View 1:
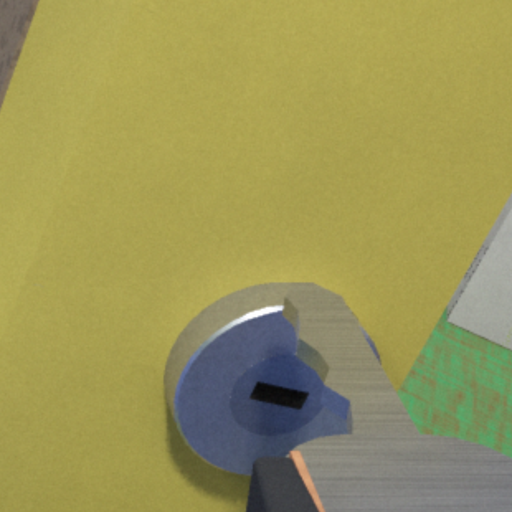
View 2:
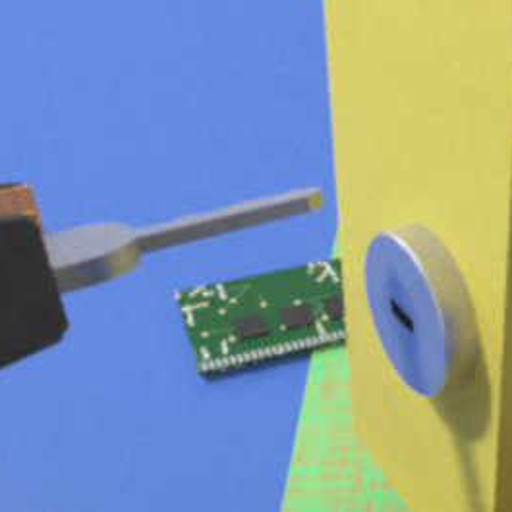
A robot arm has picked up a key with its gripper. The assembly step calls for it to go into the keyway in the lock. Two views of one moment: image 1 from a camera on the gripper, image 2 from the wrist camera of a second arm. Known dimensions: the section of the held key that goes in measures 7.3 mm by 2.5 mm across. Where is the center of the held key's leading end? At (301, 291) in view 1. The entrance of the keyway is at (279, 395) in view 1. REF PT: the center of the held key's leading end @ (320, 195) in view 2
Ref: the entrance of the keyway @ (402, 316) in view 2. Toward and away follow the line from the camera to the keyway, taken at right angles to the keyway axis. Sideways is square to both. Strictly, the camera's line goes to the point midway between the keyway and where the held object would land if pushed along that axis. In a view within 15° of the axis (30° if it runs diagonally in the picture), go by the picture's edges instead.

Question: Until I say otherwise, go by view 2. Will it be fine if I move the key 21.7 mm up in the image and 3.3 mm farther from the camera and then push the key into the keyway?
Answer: Not yet. That move goes the wrong way. Swing the key's tail end 4 deg closer to the camera, pivoting on its tip. Twist it 17 deg clockwise, as seen from its tail end. Move the key 21.7 mm down in the image and 3.3 mm farther from the camera. Then slide it straight in.
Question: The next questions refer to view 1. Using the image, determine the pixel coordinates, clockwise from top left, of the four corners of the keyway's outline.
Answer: (257, 381), (309, 392), (300, 409), (248, 398)
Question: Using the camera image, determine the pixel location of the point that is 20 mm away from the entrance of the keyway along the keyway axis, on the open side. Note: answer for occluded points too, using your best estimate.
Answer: (335, 500)
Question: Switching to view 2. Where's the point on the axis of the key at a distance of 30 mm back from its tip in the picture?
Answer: (121, 244)
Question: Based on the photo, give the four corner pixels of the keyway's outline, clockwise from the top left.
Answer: (390, 297), (413, 320), (413, 335), (391, 311)
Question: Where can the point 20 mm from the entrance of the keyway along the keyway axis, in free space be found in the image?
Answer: (286, 354)
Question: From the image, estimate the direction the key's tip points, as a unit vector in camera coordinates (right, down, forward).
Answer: [0.90, -0.27, 0.34]
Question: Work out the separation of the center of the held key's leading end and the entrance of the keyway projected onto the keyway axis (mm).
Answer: 8.6 mm
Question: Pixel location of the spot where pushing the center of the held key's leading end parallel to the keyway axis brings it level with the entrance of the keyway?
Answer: (371, 183)
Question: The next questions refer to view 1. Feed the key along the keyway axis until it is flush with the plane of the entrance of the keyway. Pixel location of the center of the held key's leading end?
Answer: (277, 254)
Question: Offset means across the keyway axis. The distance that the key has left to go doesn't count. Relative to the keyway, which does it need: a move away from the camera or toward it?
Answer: away
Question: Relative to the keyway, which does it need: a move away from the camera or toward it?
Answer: away
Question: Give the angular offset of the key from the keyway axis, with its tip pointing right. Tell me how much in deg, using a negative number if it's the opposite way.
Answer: 3
